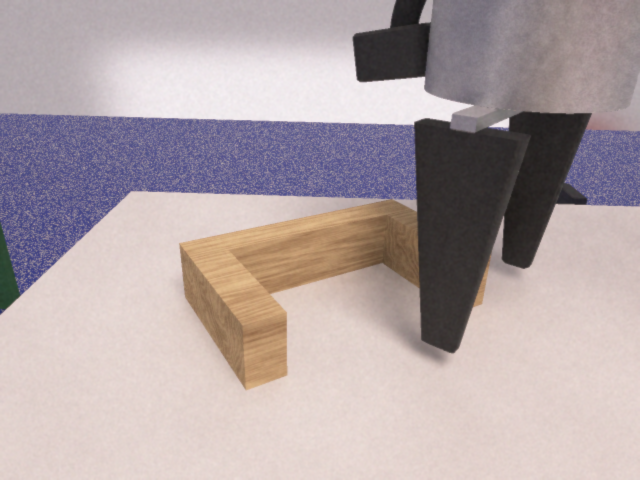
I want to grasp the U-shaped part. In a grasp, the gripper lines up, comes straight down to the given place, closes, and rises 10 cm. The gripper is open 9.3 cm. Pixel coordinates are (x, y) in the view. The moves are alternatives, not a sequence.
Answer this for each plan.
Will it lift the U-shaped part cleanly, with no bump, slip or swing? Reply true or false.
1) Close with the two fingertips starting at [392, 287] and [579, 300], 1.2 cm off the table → false
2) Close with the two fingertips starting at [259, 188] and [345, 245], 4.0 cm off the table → false
